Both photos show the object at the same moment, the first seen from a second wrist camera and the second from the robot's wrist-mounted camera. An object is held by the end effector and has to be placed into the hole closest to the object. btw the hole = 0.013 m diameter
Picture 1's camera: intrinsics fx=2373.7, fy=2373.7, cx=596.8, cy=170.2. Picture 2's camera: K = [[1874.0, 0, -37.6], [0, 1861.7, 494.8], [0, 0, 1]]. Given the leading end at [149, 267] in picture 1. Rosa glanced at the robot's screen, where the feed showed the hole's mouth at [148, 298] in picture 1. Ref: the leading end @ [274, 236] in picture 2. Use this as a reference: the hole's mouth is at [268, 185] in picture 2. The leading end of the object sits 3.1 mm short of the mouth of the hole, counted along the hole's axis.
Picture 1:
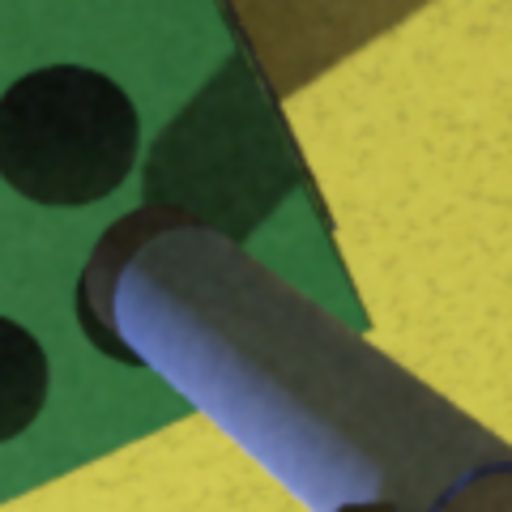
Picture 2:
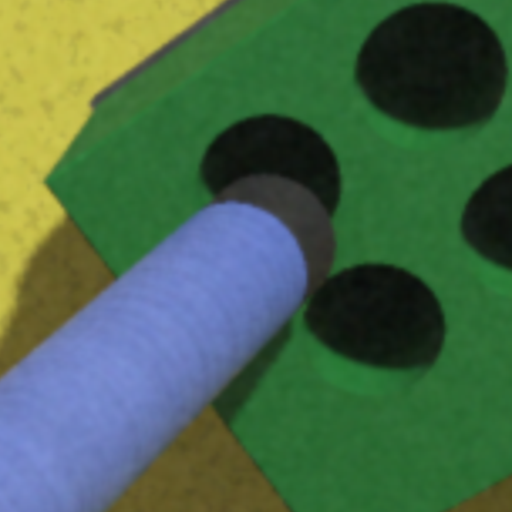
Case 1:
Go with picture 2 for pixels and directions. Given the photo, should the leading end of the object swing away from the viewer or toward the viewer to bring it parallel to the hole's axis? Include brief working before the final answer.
Leading end at [274, 236]
50 mm back along its center line: [16, 480]
If it were straight, that would be at [213, 456]
The difference has a component of 89.5 px away from the viewer
At about 13.33 px/mm, that's 89.5 / 13.33 = 6.7 mm
Its tail end leans asin(6.7 / 50) = 8° that way, so its leading end points toward the viewer
Answer: away

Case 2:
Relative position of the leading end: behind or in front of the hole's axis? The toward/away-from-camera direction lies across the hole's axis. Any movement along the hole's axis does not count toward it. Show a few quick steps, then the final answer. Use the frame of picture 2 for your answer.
Picture 2: leading end at [274, 236], hole at [268, 185]
Picture 1: leading end at [149, 267], hole at [148, 298]
Let g be the gap along the axis, d the offset away from picture 2's camera, and s the offset to the right in picture 2
s ≈ 1.8 mm
In picture 2 it looks 4.2 mm out along the axis: 0.27 g + 0.96 d - 0.02 s = 4.2
In picture 1 it looks -2.7 mm out along the axis: 0.33 g - 0.78 d - 0.53 s = -2.7
Solving: g = 3.1 mm, d = 3.5 mm
Answer: behind

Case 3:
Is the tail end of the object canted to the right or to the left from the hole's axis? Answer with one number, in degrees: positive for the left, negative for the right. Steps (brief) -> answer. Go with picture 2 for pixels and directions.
Leading end at [274, 236]
50 mm back along its center line: [16, 480]
If it were straight, that would be at [213, 456]
The difference has a component of 186.0 px to the left
At about 14.85 px/mm, that's 186.0 / 14.85 = 12.5 mm
Its tail end leans asin(12.5 / 50) = 14° that way, so its leading end points to the right
Answer: 14
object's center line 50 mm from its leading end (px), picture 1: [396, 468]
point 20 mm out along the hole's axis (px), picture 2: [248, 251]
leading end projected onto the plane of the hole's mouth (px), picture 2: [276, 226]
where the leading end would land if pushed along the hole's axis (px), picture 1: [147, 256]
